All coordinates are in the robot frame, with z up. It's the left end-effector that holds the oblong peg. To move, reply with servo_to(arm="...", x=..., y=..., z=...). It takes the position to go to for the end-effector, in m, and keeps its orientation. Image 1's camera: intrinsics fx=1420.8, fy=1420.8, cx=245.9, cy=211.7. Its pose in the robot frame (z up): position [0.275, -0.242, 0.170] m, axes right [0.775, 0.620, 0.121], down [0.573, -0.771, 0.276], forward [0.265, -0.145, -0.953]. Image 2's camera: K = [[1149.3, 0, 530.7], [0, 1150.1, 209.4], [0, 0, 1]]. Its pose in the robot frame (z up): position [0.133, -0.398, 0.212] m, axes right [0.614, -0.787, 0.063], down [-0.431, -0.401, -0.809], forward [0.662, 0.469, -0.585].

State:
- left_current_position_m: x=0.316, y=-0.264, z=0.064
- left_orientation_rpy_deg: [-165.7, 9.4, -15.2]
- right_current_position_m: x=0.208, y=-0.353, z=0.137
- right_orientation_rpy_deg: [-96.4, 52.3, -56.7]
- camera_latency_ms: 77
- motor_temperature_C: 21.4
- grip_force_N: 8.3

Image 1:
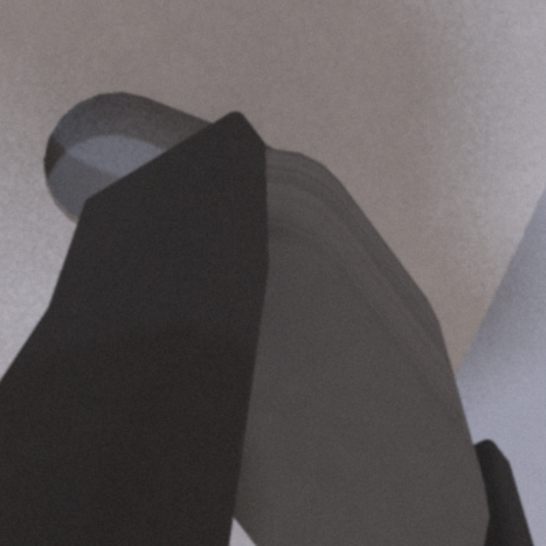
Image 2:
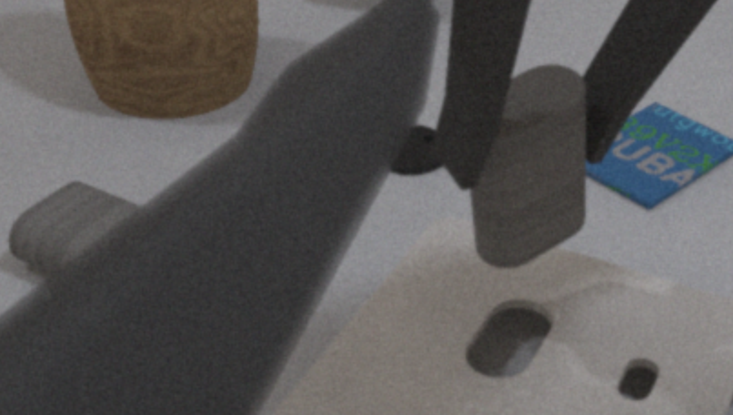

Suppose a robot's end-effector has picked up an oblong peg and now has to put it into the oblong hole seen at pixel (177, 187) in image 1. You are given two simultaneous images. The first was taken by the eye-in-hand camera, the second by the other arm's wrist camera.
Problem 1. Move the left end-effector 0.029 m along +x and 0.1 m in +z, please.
servo_to(arm="left", x=0.345, y=-0.264, z=0.164)
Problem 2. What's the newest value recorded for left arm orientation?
[-165.7, 9.4, -15.2]
